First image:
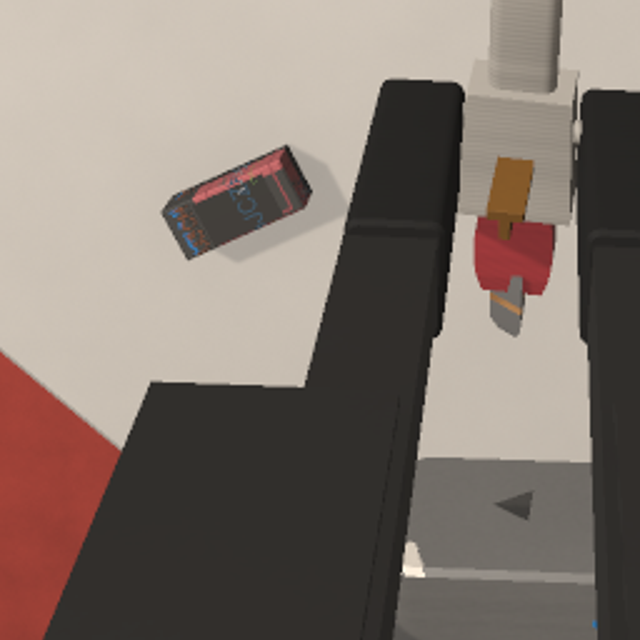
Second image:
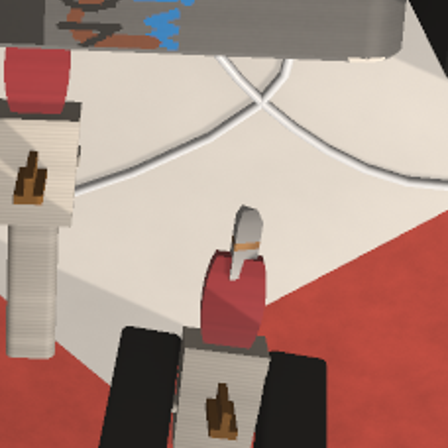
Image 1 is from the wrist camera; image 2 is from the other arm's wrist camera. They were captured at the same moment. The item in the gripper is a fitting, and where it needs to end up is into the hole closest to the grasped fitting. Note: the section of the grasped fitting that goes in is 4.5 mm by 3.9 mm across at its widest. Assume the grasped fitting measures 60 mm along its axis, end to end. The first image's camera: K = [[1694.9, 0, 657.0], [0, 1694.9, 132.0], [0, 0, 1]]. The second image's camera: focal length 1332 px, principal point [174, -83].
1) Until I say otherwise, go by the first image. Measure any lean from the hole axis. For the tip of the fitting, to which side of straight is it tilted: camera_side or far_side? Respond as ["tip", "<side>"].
["tip", "far_side"]
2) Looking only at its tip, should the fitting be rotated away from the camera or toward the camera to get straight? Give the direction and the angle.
Toward the camera, 7.5°
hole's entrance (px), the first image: [518, 503]
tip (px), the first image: [510, 329]
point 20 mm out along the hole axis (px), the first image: [510, 384]
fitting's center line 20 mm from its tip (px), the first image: [516, 205]
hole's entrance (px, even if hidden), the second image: [263, 28]
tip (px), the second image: [247, 208]
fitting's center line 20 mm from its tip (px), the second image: [226, 336]
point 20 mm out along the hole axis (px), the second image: [254, 159]
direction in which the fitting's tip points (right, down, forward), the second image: [0.15, -0.98, -0.14]
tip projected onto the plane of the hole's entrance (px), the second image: [261, 27]
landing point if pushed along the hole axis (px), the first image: [521, 500]
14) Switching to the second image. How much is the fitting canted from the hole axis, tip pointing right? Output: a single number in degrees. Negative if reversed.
5.0
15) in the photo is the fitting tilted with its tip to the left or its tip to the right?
right
